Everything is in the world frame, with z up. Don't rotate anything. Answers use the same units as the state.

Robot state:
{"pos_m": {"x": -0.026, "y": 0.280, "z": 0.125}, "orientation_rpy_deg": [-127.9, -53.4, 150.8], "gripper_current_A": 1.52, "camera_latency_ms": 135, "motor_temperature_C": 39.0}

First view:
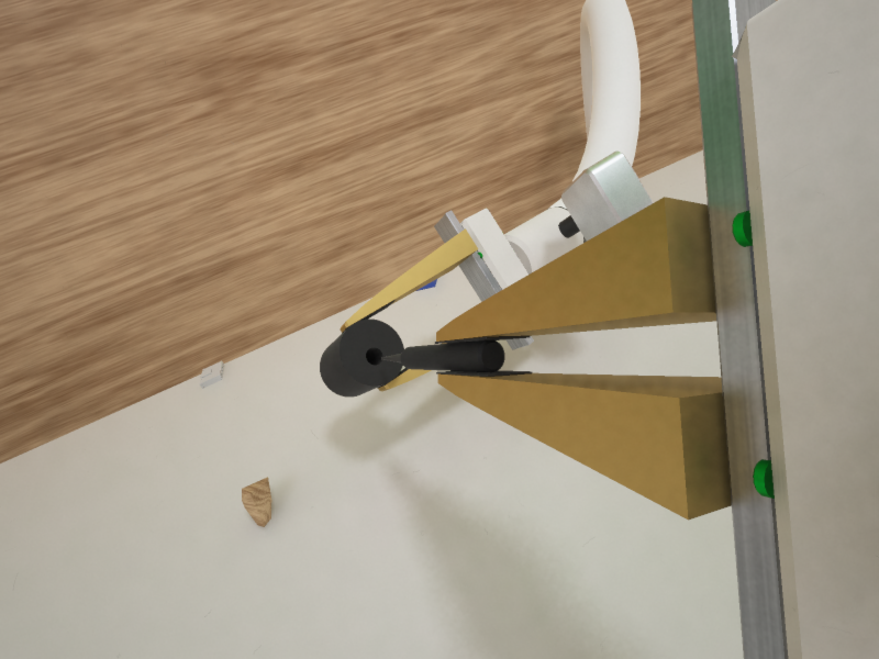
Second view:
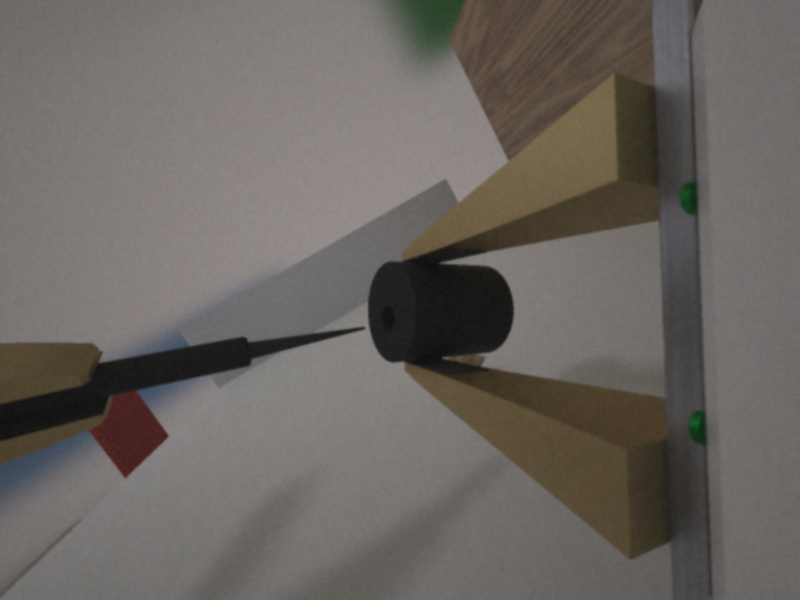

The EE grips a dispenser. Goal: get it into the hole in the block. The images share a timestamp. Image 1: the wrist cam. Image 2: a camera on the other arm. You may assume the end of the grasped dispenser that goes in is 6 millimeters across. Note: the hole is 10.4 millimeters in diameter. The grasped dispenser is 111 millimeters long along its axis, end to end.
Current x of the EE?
-0.026
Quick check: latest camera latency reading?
135 ms
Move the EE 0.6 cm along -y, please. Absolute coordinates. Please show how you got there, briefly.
Now at {"x": -0.026, "y": 0.280, "z": 0.125}
Move by {"x": 0.000, "y": -0.006, "z": 0.000}
x: -0.026 + 0.000 = -0.026
y: 0.280 - 0.006 = 0.274
z: 0.125 + 0.000 = 0.125
Final answer: {"x": -0.026, "y": 0.274, "z": 0.125}
